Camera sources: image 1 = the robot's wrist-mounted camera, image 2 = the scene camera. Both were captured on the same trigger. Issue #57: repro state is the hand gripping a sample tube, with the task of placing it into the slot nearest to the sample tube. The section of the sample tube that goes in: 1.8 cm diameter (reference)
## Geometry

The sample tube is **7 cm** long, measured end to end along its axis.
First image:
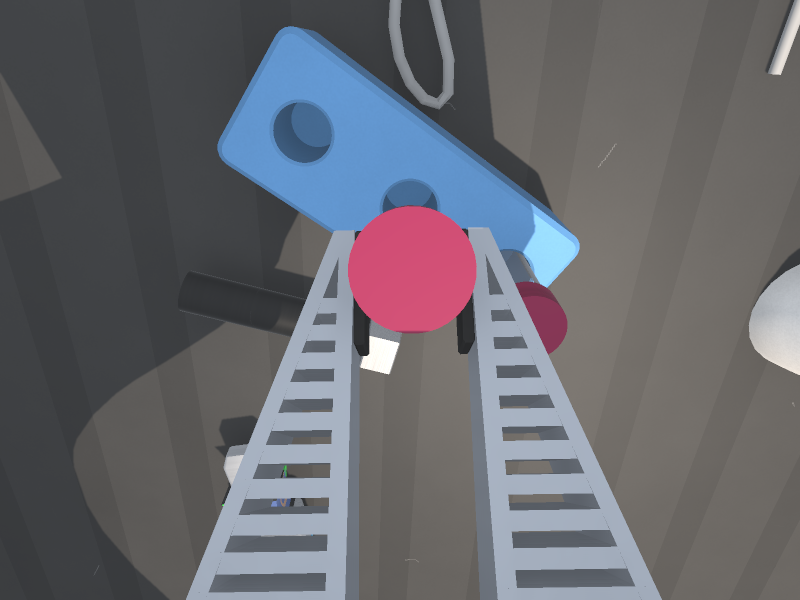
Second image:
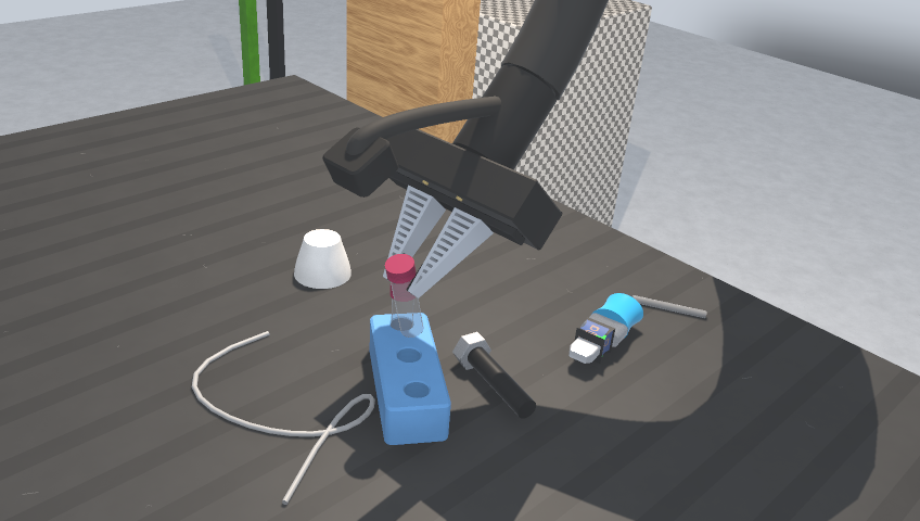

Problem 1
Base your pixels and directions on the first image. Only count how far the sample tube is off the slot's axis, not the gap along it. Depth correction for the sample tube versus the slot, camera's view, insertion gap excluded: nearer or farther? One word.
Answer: nearer
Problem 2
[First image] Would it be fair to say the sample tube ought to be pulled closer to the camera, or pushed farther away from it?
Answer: pulled
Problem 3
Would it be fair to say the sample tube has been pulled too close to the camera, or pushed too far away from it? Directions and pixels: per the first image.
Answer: pushed
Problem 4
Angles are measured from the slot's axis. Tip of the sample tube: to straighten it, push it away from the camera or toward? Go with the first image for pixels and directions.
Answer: Toward
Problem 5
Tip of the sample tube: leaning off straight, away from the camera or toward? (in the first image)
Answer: Away
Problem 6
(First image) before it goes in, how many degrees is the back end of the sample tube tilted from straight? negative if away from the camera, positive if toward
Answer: +15°
